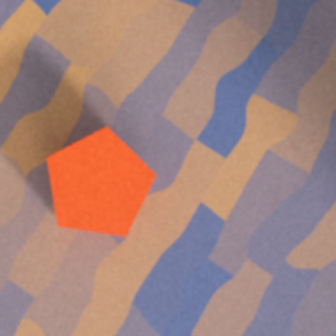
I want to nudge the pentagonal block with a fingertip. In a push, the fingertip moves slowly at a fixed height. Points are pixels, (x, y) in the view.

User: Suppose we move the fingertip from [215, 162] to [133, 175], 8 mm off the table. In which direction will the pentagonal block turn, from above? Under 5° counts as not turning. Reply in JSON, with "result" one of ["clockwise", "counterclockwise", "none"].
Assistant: {"result": "none"}
